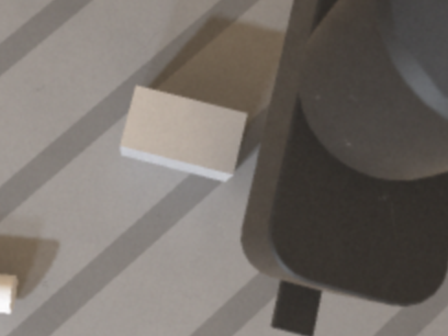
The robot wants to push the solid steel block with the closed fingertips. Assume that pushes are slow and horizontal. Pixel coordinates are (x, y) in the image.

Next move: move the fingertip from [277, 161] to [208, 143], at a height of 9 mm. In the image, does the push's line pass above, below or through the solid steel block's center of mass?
Through it

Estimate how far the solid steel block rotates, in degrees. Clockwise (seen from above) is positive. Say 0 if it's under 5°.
0
